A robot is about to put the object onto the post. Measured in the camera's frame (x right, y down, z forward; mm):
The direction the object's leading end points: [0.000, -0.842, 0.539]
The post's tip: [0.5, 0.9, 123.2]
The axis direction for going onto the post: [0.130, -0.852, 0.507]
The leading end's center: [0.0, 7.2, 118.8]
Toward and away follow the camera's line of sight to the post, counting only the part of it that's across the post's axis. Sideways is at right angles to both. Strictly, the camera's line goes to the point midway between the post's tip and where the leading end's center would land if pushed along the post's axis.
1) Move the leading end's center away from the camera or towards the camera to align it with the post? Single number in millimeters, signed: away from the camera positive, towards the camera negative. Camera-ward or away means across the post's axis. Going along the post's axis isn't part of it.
+1
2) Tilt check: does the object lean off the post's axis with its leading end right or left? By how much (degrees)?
7 degrees left
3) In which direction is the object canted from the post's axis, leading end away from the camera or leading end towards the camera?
away
